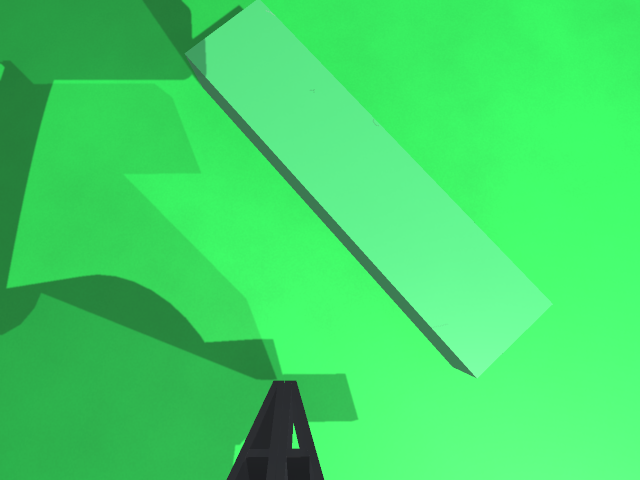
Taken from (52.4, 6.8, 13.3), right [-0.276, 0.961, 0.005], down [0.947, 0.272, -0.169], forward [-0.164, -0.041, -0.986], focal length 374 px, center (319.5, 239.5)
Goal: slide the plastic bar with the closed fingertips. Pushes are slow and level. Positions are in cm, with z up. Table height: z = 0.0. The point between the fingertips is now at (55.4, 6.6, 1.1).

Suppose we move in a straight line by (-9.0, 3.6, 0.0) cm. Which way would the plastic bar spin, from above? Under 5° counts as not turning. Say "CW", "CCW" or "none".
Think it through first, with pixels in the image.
The push goes from (286, 398) to (462, 161).
In the image, it goes mostly up.
The center of mass is at (355, 181).
The push's line passes right of the center of mass.
Pushing up, right of the center of mass, turns it counterclockwise.
Answer: CCW

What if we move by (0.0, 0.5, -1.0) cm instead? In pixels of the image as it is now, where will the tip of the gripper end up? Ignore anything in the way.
(302, 395)
